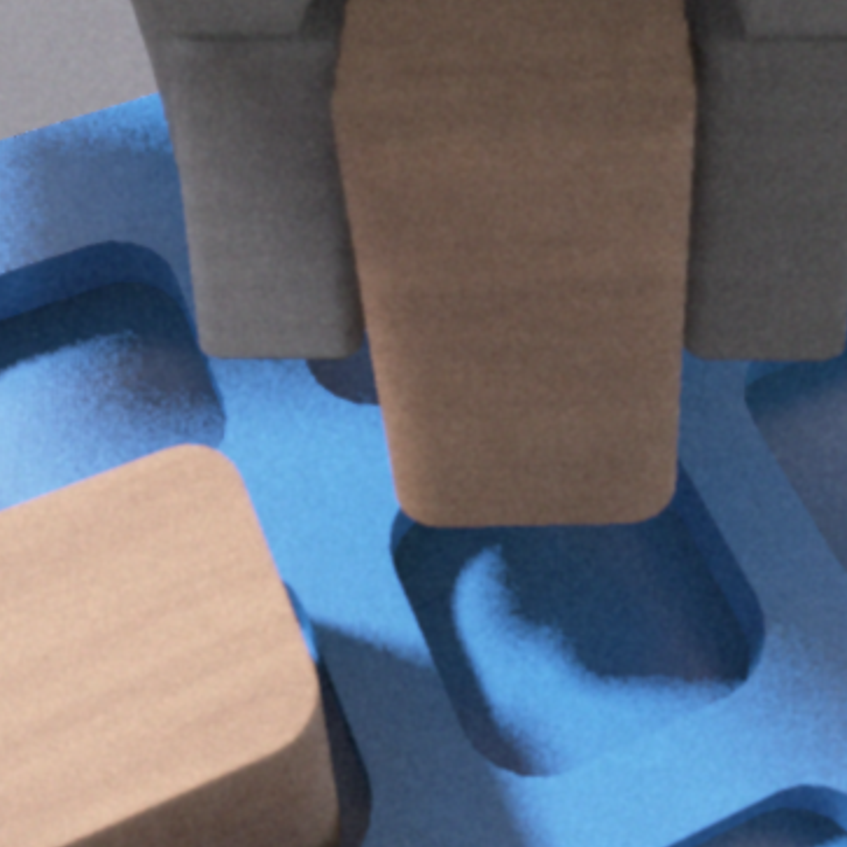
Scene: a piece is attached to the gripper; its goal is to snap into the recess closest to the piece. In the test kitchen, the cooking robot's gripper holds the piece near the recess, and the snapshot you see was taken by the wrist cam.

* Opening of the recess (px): (575, 581)
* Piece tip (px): (533, 410)
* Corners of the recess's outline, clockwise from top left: (365, 503), (642, 392), (795, 664), (495, 807)
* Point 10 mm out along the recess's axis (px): (592, 509)
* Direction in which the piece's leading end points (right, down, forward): [0.04, 0.73, 0.68]
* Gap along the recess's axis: 9 mm
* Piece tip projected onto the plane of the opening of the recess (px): (523, 481)
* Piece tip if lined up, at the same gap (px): (590, 516)

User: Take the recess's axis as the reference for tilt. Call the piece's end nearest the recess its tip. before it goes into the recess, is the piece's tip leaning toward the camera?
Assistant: yes

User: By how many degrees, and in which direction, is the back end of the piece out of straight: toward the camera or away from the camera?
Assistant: 10°, away from the camera

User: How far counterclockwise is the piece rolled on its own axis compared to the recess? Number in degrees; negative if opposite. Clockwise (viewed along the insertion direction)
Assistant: -25

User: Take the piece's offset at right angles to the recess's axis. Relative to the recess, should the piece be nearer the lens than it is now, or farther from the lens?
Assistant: Nearer
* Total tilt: 12 degrees
